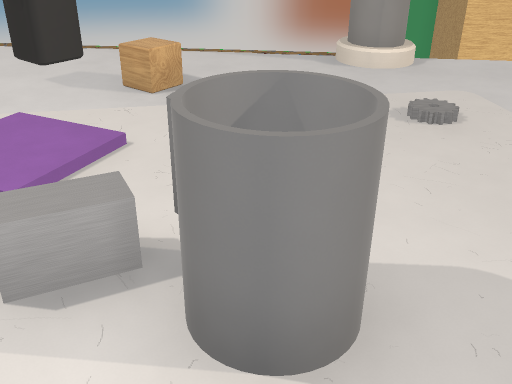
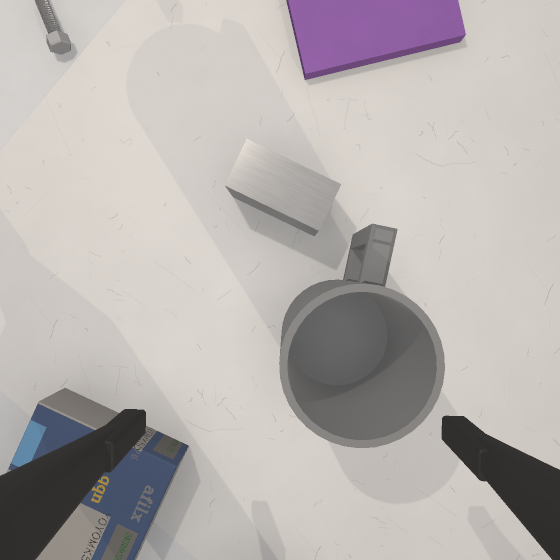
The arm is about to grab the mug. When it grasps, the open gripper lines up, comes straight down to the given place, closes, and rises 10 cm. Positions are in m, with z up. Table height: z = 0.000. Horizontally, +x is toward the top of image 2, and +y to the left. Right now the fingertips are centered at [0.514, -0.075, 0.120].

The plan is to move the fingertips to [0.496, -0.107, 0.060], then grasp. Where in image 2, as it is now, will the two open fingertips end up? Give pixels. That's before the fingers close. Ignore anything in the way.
[250, 412] and [460, 416]

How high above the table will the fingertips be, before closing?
0.060 m

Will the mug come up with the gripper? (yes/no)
no

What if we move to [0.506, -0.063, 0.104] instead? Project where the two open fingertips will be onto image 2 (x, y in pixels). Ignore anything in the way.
[130, 426] and [396, 432]

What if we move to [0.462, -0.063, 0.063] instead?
[163, 483] and [374, 487]

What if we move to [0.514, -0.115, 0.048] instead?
[266, 373] and [466, 377]

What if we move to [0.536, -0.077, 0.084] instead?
[178, 342] and [415, 347]

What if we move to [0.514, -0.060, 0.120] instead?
[105, 421] and [400, 428]

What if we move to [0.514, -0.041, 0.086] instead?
[97, 393] and [335, 398]
